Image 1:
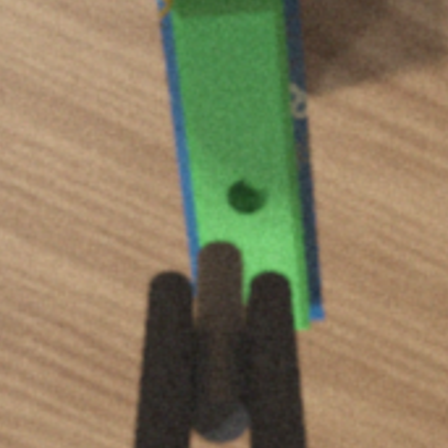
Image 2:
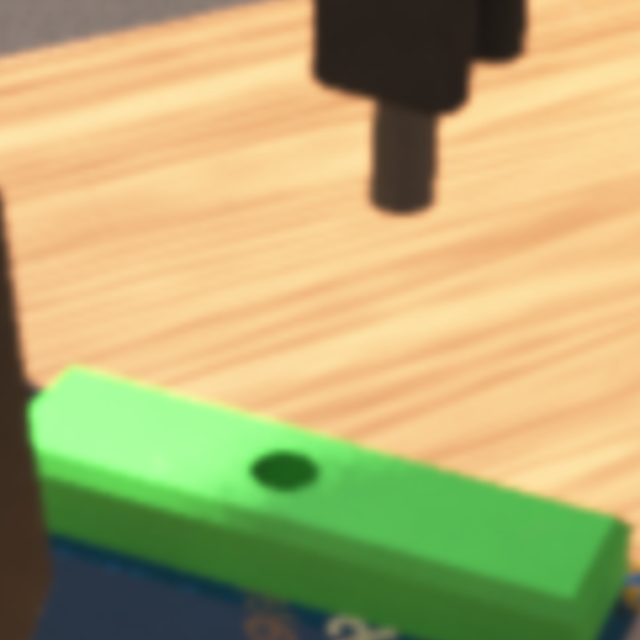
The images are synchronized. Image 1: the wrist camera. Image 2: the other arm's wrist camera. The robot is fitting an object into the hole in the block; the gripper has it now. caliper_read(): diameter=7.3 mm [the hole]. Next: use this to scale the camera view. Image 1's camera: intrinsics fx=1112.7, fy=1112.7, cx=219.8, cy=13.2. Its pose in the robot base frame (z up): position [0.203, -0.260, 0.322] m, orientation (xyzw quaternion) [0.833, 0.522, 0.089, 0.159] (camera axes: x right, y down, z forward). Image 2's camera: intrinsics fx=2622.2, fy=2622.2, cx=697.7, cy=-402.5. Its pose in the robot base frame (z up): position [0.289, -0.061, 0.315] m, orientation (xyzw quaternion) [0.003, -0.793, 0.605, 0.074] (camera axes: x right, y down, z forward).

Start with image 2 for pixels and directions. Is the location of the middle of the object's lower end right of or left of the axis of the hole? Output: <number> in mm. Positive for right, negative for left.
9.3
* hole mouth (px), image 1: (246, 196)
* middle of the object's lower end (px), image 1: (220, 259)
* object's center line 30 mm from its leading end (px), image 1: (220, 411)
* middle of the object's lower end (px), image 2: (402, 199)
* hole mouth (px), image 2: (284, 470)
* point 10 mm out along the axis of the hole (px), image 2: (292, 385)
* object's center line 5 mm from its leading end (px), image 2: (404, 154)
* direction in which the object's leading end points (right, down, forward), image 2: [-0.07, 0.96, 0.26]
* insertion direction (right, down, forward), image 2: [-0.12, 0.96, 0.26]
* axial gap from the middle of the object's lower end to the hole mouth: 31.8 mm
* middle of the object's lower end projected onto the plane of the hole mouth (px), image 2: (374, 475)
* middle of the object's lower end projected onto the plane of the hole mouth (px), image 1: (223, 153)
